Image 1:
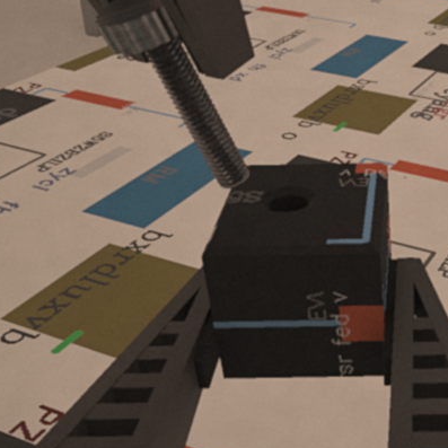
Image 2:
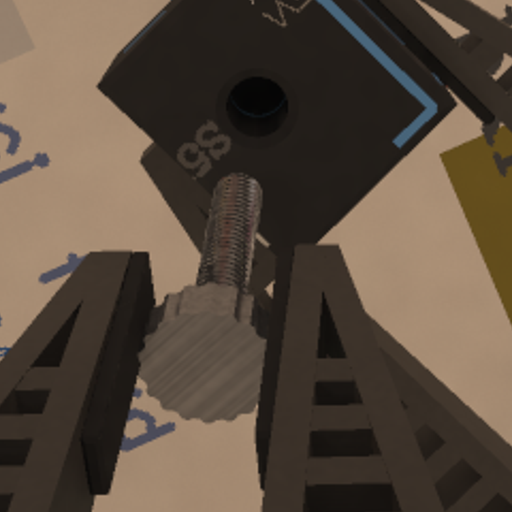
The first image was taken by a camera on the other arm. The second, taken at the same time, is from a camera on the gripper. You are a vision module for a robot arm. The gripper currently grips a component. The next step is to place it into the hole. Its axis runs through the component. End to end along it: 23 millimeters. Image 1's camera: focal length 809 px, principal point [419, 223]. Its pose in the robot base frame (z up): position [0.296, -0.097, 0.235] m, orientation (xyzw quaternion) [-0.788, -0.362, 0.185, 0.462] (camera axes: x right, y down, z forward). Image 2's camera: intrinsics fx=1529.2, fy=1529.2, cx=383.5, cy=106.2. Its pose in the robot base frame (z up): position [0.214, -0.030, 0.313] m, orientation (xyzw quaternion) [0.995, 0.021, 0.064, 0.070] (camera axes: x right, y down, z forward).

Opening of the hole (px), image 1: [287, 198]
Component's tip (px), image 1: [234, 179]
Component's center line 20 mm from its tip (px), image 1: [153, 30]
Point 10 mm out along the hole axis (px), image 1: [279, 125]
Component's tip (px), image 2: [238, 192]
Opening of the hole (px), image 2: [257, 108]
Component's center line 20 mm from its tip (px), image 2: [212, 339]
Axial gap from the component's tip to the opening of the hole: 4.5 mm
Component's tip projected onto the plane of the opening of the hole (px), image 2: [239, 179]
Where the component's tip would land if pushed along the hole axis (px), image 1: [239, 212]

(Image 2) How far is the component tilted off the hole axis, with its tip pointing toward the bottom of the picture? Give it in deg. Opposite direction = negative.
-17

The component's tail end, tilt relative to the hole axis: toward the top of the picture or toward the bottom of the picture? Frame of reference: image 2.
Down

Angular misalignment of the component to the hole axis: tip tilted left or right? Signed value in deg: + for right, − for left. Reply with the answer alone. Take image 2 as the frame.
+5

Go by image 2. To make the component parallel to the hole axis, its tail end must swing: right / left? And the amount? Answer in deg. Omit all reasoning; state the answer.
Right, 5 degrees

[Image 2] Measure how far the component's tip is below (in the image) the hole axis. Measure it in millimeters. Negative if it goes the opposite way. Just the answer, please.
+6.1

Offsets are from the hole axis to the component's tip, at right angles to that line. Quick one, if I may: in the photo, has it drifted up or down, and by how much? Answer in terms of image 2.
Down, 6.1 mm
